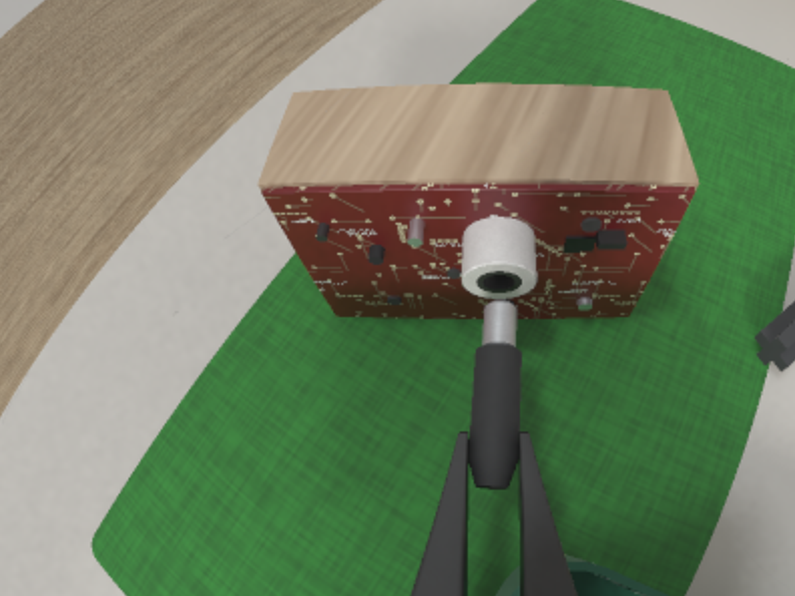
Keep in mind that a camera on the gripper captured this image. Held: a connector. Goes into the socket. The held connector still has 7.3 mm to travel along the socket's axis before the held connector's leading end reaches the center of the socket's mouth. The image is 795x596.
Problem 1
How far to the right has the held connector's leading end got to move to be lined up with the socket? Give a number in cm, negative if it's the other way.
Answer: 0.0
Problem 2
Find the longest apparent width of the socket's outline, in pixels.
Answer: 32 px
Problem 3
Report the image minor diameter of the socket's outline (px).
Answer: 15 px
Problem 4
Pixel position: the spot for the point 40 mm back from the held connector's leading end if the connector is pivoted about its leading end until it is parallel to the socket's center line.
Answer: (501, 452)
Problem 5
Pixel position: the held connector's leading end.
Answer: (500, 305)
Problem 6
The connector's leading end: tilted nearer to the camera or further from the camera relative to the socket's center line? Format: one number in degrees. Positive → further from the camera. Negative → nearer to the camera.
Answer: +1
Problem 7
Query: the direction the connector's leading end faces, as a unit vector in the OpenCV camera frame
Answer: [0.05, -0.83, 0.56]
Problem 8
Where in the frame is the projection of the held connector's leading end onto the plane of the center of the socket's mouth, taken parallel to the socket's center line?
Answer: (500, 281)
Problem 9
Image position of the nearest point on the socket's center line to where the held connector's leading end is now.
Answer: (499, 306)
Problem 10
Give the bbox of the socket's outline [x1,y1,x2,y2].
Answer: [482, 274, 515, 290]
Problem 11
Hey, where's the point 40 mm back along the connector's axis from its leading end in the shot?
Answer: (493, 451)
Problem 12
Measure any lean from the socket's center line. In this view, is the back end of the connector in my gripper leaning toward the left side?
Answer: Yes
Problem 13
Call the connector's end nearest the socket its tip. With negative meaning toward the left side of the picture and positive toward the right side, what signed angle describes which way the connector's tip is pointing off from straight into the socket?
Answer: +3°
